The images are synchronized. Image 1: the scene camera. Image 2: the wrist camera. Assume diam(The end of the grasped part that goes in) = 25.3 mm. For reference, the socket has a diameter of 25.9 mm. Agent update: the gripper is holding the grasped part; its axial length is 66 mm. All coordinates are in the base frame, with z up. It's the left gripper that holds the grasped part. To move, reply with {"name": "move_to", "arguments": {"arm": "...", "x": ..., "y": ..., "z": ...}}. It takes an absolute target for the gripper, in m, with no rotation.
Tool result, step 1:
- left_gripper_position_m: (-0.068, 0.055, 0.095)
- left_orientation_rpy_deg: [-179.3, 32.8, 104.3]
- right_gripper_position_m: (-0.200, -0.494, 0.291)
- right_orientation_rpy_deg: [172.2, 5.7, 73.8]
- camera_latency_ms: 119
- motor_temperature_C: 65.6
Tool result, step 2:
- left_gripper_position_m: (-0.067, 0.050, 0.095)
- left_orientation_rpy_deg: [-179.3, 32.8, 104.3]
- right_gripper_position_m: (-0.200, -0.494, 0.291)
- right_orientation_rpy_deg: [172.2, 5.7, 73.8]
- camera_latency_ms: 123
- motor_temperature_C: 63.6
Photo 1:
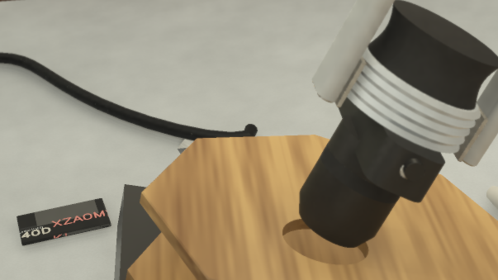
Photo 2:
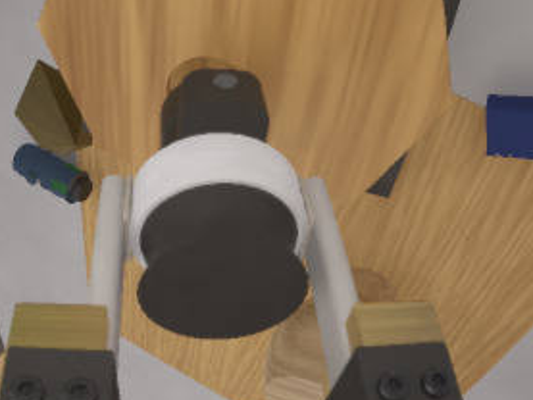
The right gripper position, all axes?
(-0.200, -0.494, 0.291)
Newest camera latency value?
123 ms
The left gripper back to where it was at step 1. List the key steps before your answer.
Now at (-0.067, 0.050, 0.095)
Move by (-0.001, 0.005, 0.000)
x: -0.067 - 0.001 = -0.068
y: 0.050 + 0.005 = 0.055
z: 0.095 + 0.000 = 0.095
Answer: {"name": "move_to", "arguments": {"arm": "left", "x": -0.068, "y": 0.055, "z": 0.095}}
